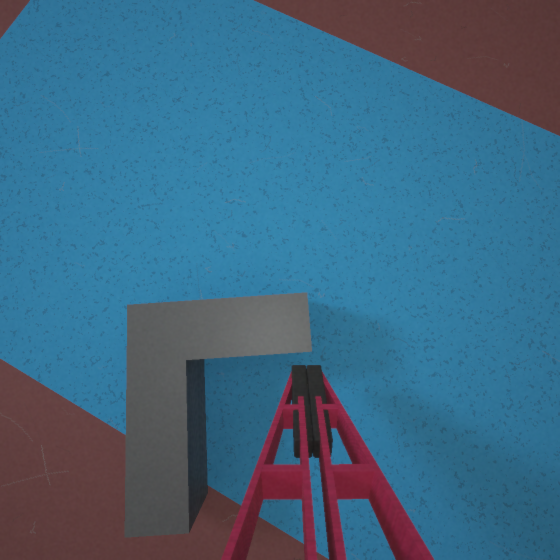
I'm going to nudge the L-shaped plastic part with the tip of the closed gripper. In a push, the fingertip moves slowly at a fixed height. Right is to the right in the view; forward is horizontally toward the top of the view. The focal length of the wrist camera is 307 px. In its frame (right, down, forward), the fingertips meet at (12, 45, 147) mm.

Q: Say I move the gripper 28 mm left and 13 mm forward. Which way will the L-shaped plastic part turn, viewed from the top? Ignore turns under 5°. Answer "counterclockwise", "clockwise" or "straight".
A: counterclockwise

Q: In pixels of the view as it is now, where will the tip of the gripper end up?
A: (247, 344)
